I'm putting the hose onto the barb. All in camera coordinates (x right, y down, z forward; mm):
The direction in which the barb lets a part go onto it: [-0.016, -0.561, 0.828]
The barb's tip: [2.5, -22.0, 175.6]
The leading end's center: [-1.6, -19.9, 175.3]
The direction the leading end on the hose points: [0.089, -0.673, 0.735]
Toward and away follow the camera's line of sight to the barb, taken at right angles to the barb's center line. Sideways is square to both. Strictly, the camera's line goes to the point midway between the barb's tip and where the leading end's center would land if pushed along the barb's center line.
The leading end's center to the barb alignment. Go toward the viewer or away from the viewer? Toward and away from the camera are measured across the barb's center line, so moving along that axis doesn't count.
toward
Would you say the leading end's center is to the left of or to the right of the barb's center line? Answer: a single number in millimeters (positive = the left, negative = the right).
4.3
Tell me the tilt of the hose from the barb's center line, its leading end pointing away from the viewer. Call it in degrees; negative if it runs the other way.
-8
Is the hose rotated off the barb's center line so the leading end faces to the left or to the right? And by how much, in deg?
6° right
